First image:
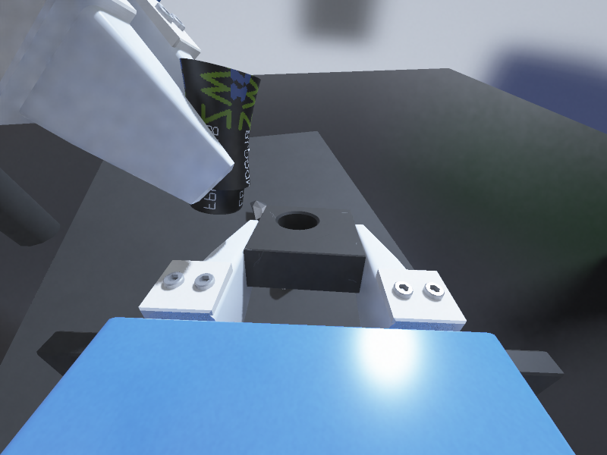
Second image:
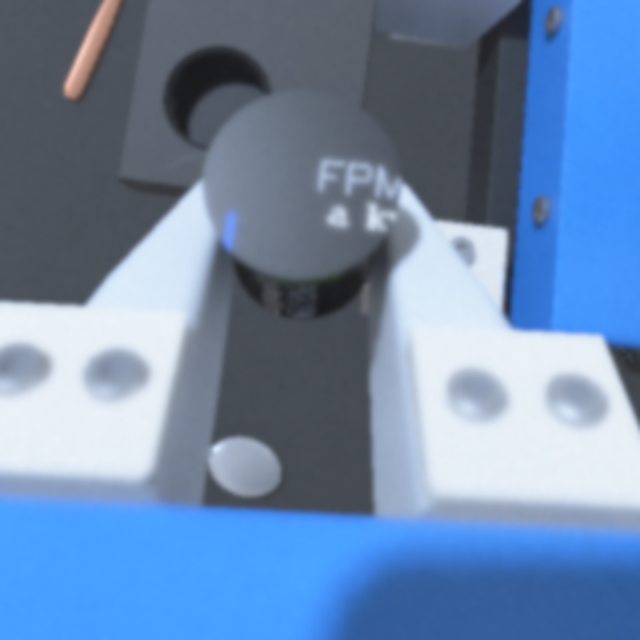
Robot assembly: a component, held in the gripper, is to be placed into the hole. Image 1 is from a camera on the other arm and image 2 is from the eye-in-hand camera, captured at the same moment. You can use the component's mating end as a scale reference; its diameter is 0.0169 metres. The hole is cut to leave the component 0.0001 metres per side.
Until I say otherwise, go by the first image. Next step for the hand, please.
Tilt the component's back end 9° to the left, pivoting on its tip. Move the component 30 mm to the right and 12 mm away from the viewer. Then slide it straight in.
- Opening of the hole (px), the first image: [297, 219]
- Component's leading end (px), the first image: [216, 204]
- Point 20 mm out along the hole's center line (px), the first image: [299, 173]
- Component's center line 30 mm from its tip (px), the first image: [220, 107]
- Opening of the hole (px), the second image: [217, 98]
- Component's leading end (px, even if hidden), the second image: [303, 259]
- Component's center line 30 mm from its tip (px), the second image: [302, 205]
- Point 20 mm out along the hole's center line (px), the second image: [203, 63]
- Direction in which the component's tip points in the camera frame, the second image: [0.00, 0.30, 0.95]
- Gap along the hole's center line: 13 mm
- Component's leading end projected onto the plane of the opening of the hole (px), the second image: [303, 263]
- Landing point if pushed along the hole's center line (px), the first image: [221, 237]
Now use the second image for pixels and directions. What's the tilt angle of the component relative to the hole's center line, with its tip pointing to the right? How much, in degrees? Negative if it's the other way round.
1
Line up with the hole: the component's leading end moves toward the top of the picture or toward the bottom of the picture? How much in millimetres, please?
Up, 29 mm
